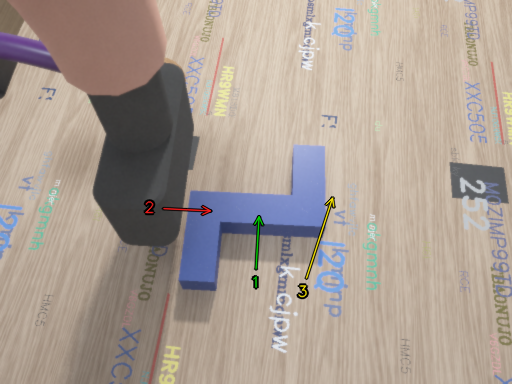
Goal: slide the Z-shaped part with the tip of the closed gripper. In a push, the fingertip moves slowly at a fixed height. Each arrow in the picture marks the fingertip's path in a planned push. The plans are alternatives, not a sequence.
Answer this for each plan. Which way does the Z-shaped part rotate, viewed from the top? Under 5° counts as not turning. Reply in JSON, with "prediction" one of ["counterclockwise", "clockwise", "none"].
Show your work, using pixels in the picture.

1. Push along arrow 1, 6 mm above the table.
Center of mass: [256, 214]
Path: [256, 269] to [259, 216]
Looking along the push, its line passes 2 mm right of the center of mass.
That leaves almost no lever to turn it.
Answer: {"prediction": "none"}

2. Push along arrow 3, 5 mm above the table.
Center of mass: [256, 214]
Path: [306, 278] to [332, 198]
Looking along the push, its line passes 55 mm right of the center of mass.
Pushing on the right turns it counterclockwise.
Answer: {"prediction": "counterclockwise"}
